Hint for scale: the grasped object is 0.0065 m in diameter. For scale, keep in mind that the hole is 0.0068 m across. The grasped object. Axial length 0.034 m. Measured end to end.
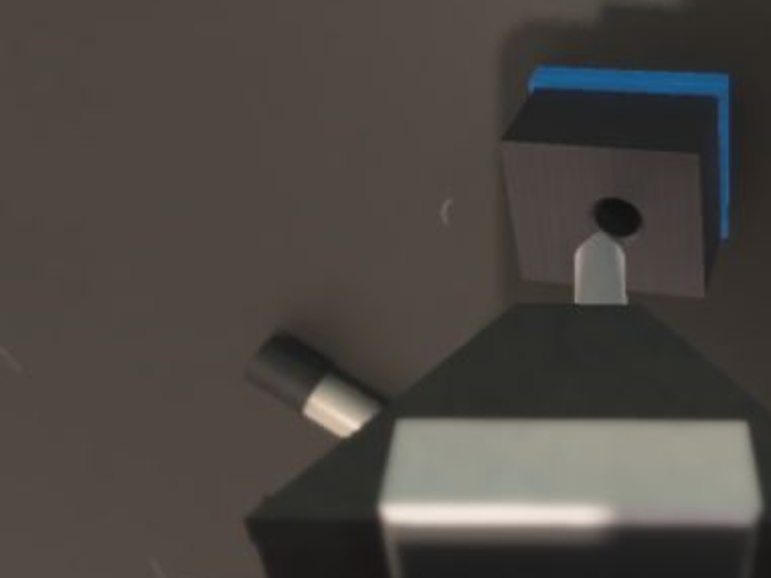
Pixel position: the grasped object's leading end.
[599, 238]
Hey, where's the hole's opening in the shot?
[615, 221]
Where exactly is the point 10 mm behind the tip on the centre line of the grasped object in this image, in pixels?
[600, 288]
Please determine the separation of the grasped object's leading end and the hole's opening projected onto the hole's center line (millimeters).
4.5
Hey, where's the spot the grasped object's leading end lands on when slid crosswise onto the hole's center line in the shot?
[607, 240]
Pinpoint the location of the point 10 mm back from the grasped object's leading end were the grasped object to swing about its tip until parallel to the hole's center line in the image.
[579, 285]
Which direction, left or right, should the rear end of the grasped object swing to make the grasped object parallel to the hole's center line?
Left
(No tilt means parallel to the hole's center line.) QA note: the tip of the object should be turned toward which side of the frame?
Right
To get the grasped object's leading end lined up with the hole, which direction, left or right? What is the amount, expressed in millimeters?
1.2 mm right
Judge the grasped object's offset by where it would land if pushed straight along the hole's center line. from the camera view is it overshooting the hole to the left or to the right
to the left
